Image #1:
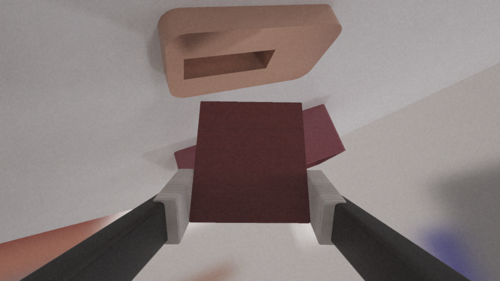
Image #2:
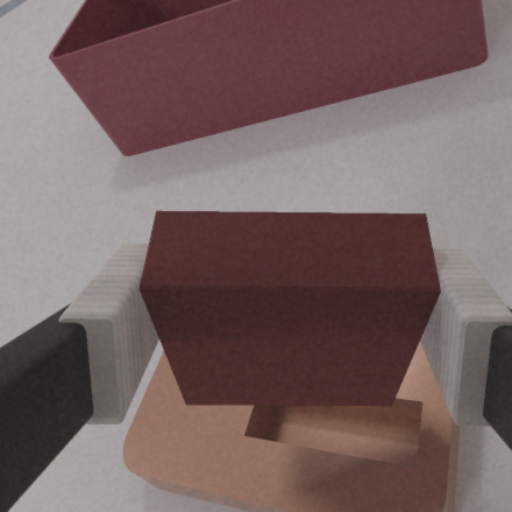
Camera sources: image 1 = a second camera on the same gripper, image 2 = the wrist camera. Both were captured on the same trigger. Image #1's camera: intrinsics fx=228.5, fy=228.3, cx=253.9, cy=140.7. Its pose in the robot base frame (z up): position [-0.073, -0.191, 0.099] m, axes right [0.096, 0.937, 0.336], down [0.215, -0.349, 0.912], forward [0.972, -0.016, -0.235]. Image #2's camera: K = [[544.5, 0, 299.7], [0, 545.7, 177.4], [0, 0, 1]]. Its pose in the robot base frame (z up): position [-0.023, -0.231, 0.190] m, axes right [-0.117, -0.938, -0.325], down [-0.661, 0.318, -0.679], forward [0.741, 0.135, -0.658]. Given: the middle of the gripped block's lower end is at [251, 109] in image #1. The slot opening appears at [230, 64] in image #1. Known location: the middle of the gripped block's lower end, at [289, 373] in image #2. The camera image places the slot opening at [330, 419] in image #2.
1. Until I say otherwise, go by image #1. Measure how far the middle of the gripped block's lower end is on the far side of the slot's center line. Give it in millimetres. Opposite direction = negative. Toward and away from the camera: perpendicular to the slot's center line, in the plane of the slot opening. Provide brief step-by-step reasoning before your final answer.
Image #1: leading end at [251, 109], slot at [230, 64]
Image #2: leading end at [289, 373], slot at [330, 419]
Let g be the gap along the axis, d the offset away from image #1's camera, and s the offset to the right in image #1
s ≈ 2.4 mm
In image #1 it looks 28.0 mm out along the axis: 0.84 g + 0.54 d - 0.01 s = 28.0
In image #2 it looks 16.8 mm out along the axis: 0.45 g + 0.8 d + 0.39 s = 16.8
Solving: g = 32.3 mm, d = 1.7 mm
Final answer: 1.7

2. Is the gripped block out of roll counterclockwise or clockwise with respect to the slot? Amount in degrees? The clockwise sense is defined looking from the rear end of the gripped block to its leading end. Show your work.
Across its leading end, its midline runs from [204, 108] to [297, 109]
Matched to the slot, that would run from [203, 102] to [293, 115]
So it's rolled about 15° counterclockwise
Final answer: 15° counterclockwise

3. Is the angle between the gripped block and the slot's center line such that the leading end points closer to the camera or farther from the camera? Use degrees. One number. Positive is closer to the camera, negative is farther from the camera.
-8
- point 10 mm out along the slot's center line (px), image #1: [235, 77]
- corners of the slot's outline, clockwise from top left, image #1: [183, 59], [275, 49], [265, 68], [183, 79]
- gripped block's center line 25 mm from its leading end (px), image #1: [250, 148]
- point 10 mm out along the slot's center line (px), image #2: [321, 407]
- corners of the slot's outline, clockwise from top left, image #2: [261, 380], [423, 401], [415, 467], [244, 435]
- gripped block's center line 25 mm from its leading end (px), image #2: [290, 335]
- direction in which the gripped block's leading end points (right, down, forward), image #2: [-0.02, 0.66, 0.75]
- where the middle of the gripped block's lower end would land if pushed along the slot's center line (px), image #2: [323, 417]
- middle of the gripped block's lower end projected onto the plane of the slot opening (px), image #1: [234, 64]

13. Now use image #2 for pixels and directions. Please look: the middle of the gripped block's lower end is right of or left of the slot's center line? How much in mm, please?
2.6 mm left
